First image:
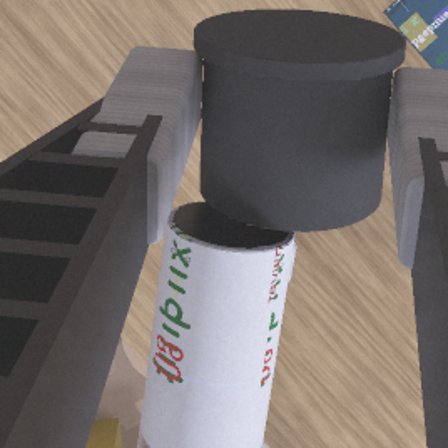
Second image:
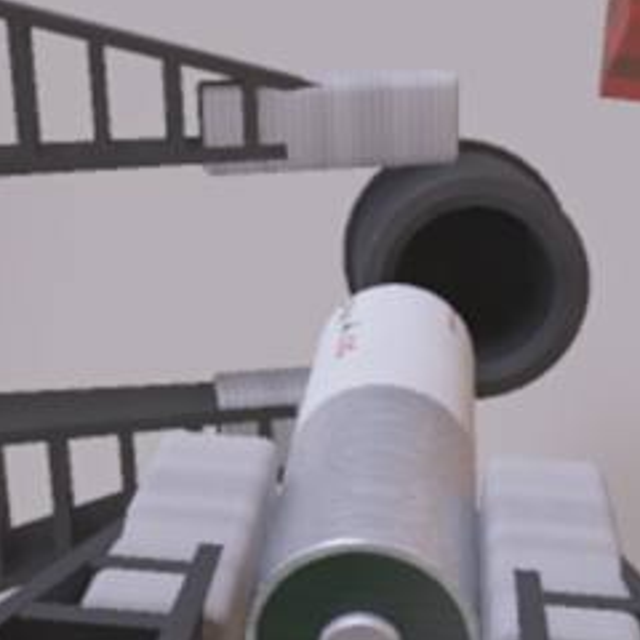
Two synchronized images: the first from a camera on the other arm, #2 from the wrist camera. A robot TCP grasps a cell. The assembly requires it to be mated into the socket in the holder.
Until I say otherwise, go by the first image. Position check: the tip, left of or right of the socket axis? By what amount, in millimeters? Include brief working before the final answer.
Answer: Tip at (231, 223), socket at (290, 190)
Gap along the axis ≈ 1.2 mm
Pushed straight in, it lands at (231, 215)
Its miss has a component of 56.8 px left
Scale that way ≈ 6.85 px/mm
Offset = 56.8 / 6.85 = 8.3 mm
So: 8.3 mm left

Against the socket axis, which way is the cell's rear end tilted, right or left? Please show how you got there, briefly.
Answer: Tip at (231, 223)
30 mm back along its center line: (204, 414)
If it were straight, that would be at (223, 404)
The difference has a component of 18.3 px left
At about 6.72 px/mm, that's 18.3 / 6.72 = 2.7 mm
Its rear end leans asin(2.7 / 30) = 5° that way, so its tip points right
So: left

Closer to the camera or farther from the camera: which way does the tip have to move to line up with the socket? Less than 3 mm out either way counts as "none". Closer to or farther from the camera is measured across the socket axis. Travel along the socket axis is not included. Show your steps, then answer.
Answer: The first image: tip at (231, 223), socket at (290, 190)
The second image: tip at (395, 358), socket at (475, 289)
Let g be the gap along the axis, d the offset away from the first image's camera, and s the offset to the right in the first image
s ≈ -8.3 mm
In the first image it looks 5.0 mm out along the axis: 0.91 g - 0.41 d - 0.01 s = 5.0
In the second image it looks -12.1 mm across the axis (right is positive): 0.86 d + 0.52 s = -12.1
Solving: g = 1.3 mm, d = -9.1 mm
So: farther

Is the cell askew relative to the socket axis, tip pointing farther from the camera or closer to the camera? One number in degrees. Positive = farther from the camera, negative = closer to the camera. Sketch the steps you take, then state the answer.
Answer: Tip at (231, 223)
30 mm back along its center line: (204, 414)
If it were straight, that would be at (223, 404)
The difference has a component of 12.6 px closer to the camera
At about 4.47 px/mm, that's 12.6 / 4.47 = 2.8 mm
Its rear end leans asin(2.8 / 30) = 5° that way, so its tip points farther from the camera
So: 5
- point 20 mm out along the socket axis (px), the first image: (282, 308)
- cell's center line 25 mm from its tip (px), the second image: (385, 441)
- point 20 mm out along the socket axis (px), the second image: (497, 329)
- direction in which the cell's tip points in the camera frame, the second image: [0.10, -0.37, 0.92]
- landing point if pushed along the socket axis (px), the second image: (394, 356)
